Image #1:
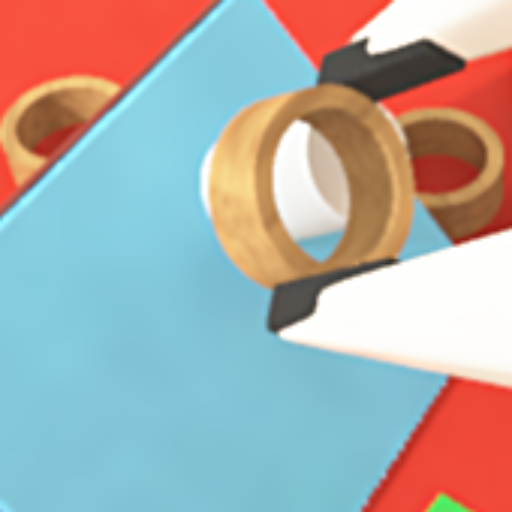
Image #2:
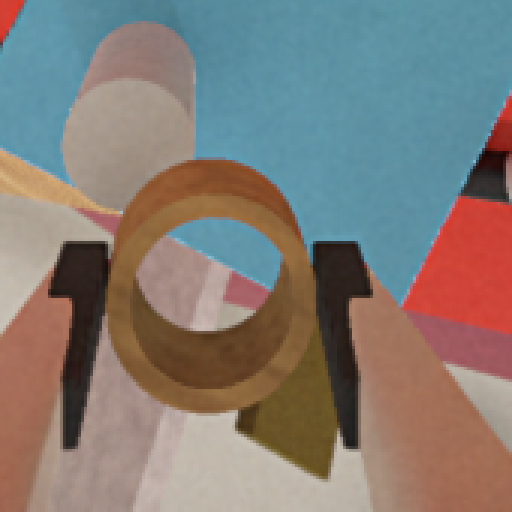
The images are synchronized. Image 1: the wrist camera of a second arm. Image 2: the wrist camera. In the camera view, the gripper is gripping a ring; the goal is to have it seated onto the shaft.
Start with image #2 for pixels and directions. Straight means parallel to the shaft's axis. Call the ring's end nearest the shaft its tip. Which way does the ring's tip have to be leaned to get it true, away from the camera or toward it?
Toward

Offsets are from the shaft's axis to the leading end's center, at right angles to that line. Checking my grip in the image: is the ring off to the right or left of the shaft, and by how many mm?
Right, 14.7 mm

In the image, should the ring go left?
Yes

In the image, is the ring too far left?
No

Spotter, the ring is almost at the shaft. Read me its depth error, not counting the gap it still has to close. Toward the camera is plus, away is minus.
-14.1 mm
